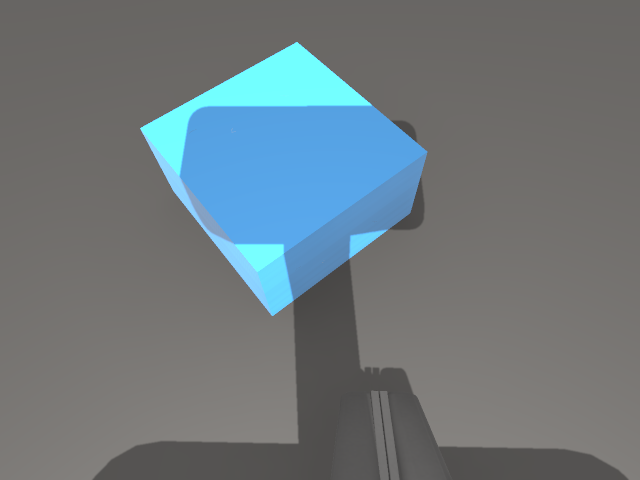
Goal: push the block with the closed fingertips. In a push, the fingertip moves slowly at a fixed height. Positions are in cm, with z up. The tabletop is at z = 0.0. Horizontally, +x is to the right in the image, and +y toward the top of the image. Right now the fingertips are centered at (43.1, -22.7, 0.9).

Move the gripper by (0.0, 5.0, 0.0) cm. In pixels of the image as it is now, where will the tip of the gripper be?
(367, 207)

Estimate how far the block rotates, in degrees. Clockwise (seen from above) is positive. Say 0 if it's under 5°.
-14
